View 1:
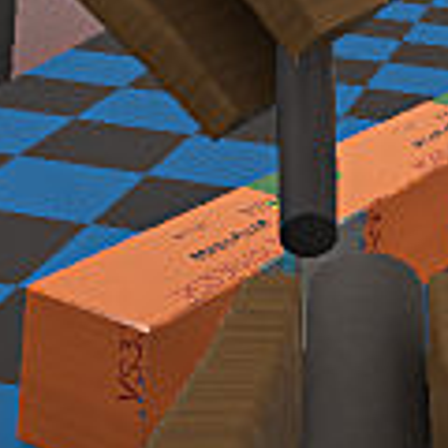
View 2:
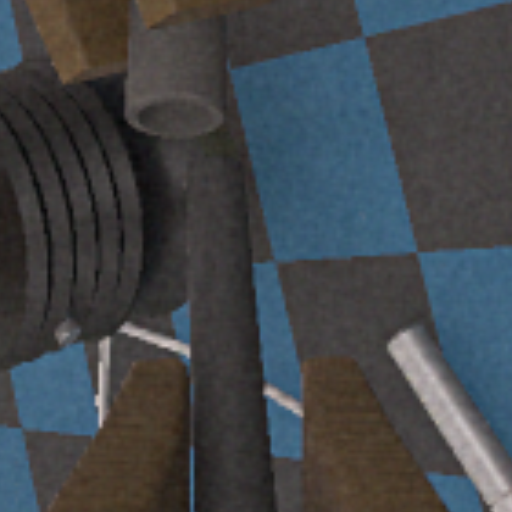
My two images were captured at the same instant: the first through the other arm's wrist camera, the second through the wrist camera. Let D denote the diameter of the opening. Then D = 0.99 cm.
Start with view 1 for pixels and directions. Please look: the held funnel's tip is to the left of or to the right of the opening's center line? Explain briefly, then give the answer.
Leading end at [308, 235], opening at [365, 289]
Gap along the axis ≈ 8.7 mm
Pushed straight in, it lands at [306, 296]
Its miss has a component of 59.0 px to the left
Scale that way ≈ 8.95 px/mm
Offset = 59.0 / 8.95 = 6.6 mm
Answer: Left
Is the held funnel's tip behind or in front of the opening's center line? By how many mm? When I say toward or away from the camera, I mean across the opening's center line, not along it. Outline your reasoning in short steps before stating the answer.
View 1: leading end at [308, 235], opening at [365, 289]
View 2: leading end at [214, 168], opening at [175, 117]
Let g be the gap along the axis, d the offset away from view 1's camera, and s the offset to the right in view 1
s ≈ -6.6 mm
In view 1 it looks 6.0 mm out along the axis: 0.76 g - 0.64 d - 0.02 s = 6.0
In view 2 it looks 5.9 mm out along the axis: 0.91 g + 0.24 d + 0.35 s = 5.9
Solving: g = 8.7 mm, d = 1.2 mm
Answer: Behind, 1.2 mm
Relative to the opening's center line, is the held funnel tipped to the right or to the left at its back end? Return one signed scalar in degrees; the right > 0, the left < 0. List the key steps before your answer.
Leading end at [308, 235]
30 mm back along its center line: [305, 73]
If it were straight, that would be at [315, 65]
The difference has a component of 9.9 px to the left
At about 7.22 px/mm, that's 9.9 / 7.22 = 1.4 mm
Its back end leans asin(1.4 / 30) = 3° that way, so its leading end points to the right
Answer: -3
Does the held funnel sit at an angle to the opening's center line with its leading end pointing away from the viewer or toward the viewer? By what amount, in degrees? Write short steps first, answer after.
Leading end at [308, 235]
30 mm back along its center line: [305, 73]
If it were straight, that would be at [315, 65]
The difference has a component of 7.4 px away from the viewer
At about 5.58 px/mm, that's 7.4 / 5.58 = 1.3 mm
Its back end leans asin(1.3 / 30) = 2° that way, so its leading end points toward the viewer
Answer: Toward, 2 degrees
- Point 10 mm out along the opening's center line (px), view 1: [364, 220]
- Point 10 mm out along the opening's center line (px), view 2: [174, 192]
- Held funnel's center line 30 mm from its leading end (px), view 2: [230, 430]
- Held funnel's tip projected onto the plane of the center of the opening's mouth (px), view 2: [214, 102]
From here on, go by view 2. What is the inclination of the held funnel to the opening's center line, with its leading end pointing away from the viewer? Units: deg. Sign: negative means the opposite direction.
+1
